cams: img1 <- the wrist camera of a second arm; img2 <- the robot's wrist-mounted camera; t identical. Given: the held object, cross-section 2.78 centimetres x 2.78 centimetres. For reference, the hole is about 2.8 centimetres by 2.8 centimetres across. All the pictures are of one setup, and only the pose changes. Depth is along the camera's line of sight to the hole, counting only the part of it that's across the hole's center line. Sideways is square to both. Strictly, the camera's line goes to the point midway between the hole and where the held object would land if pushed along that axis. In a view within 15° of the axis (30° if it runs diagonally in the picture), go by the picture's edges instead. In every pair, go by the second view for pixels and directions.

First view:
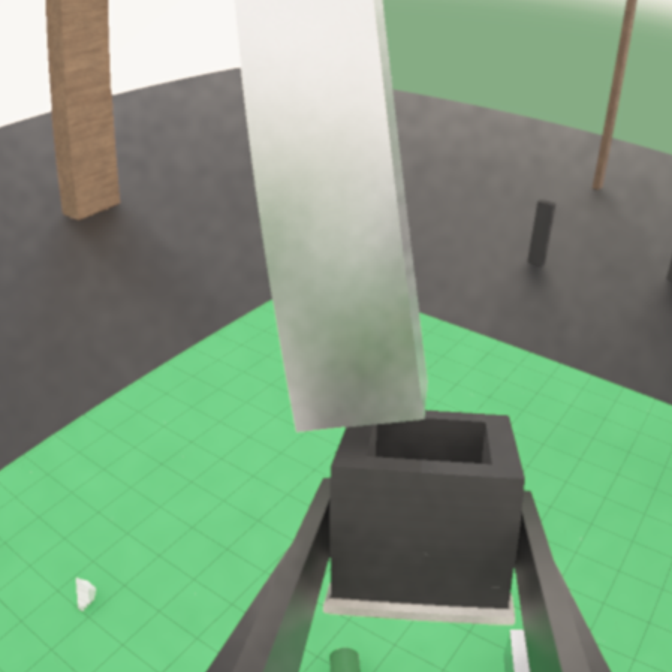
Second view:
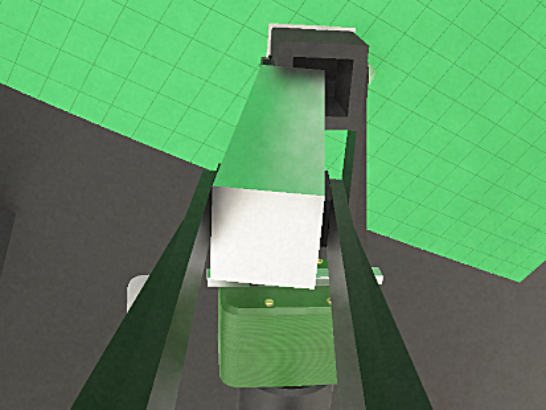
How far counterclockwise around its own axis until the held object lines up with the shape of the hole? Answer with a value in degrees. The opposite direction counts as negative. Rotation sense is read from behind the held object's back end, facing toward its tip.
0
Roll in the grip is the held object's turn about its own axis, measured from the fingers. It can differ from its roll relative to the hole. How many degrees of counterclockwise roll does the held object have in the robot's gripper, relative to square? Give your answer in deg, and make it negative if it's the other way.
0
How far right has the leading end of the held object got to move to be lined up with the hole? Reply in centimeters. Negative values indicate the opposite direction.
1.4
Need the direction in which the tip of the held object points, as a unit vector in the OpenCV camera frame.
[0.04, -0.30, 0.95]

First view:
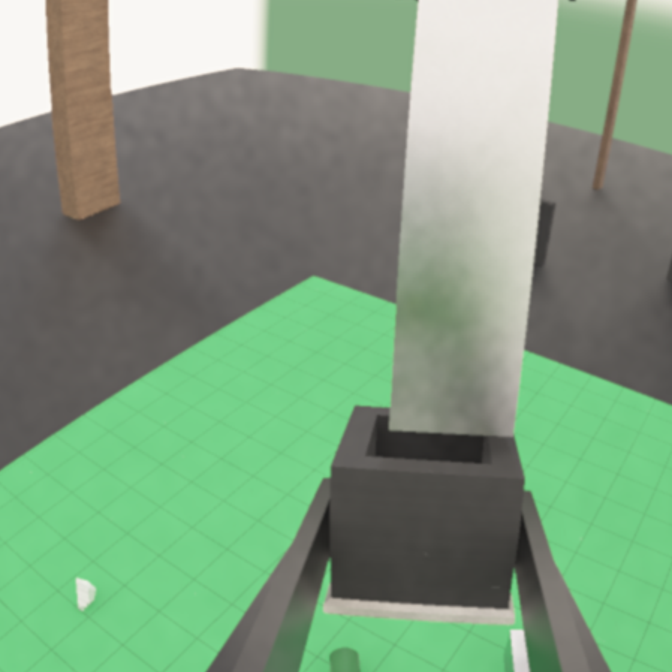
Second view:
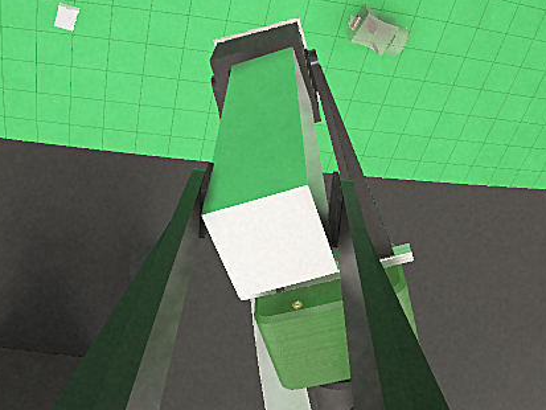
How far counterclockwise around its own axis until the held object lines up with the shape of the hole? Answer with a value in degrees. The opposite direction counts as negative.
-3
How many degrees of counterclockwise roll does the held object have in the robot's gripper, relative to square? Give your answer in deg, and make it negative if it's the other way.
22
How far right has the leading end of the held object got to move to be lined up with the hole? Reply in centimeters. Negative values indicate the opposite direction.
-0.2
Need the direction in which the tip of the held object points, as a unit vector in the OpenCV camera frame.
[-0.04, -0.35, 0.93]

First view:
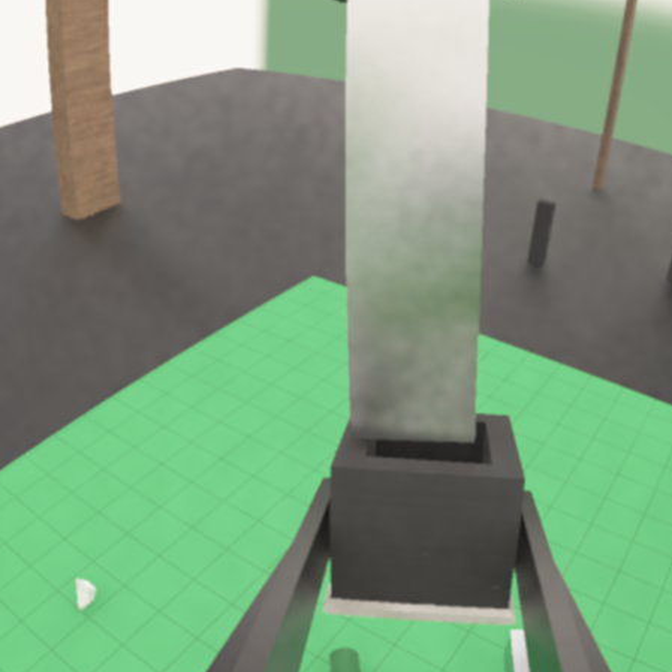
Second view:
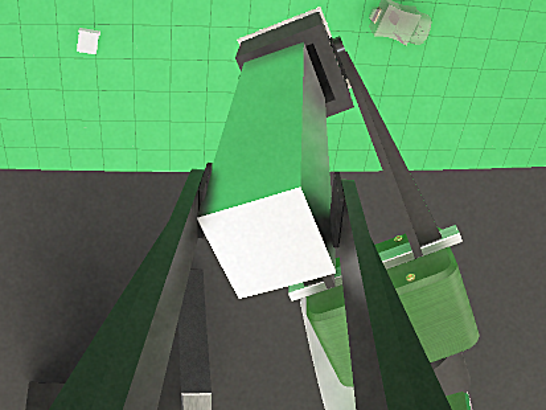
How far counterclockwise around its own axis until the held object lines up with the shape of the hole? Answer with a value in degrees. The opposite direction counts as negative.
2
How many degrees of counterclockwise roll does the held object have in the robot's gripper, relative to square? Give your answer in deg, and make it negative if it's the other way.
24
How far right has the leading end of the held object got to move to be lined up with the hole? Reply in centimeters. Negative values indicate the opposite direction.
0.5
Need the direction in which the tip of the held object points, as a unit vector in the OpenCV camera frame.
[0.02, -0.37, 0.93]

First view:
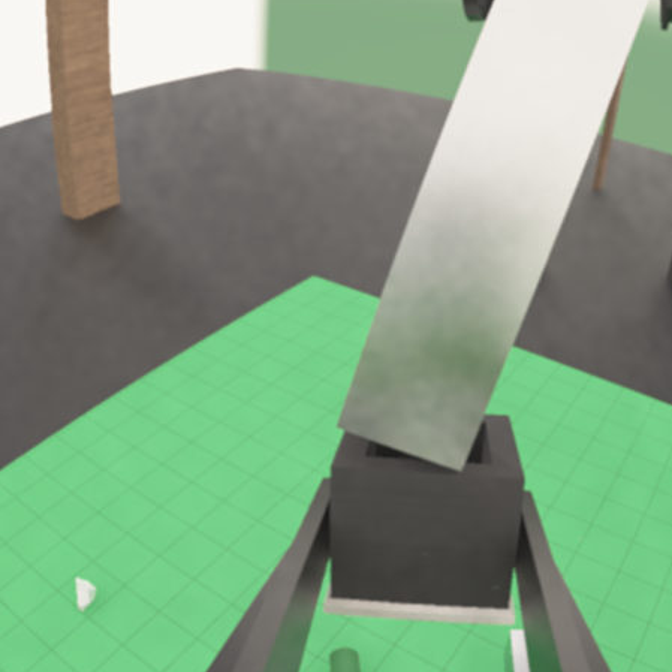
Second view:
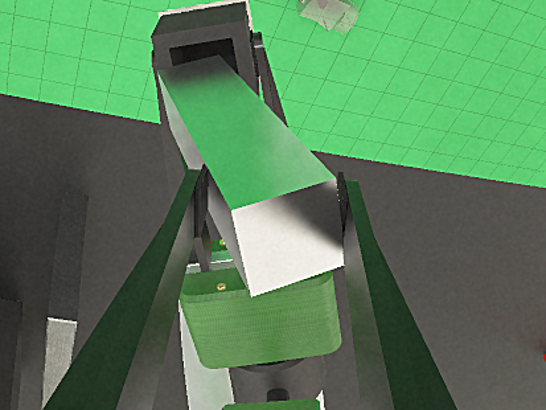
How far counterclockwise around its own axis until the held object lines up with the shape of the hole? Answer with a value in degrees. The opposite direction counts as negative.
0
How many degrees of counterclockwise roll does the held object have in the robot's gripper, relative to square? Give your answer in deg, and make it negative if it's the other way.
13
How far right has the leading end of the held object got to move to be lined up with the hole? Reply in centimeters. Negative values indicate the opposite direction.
0.4
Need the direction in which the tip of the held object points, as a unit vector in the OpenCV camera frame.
[-0.35, -0.32, 0.88]

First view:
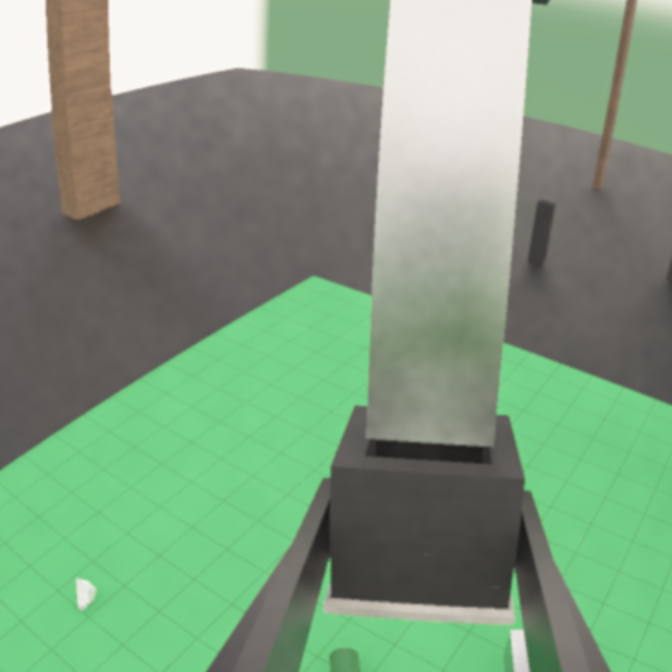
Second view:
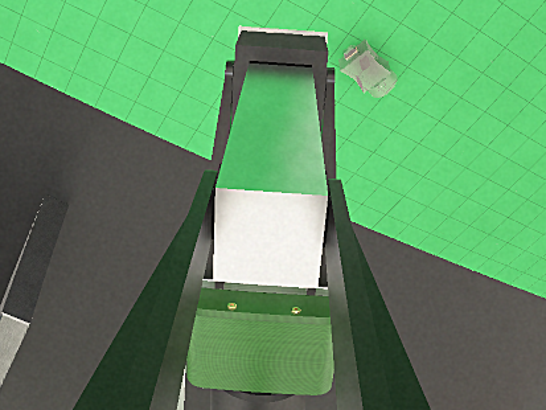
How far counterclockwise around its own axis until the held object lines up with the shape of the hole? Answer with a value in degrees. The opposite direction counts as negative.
0
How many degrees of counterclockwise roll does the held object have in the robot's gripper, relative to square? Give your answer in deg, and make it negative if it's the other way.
0
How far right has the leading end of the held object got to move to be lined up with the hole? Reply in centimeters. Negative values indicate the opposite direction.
0.0
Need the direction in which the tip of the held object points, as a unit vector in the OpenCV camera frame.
[-0.01, -0.31, 0.95]
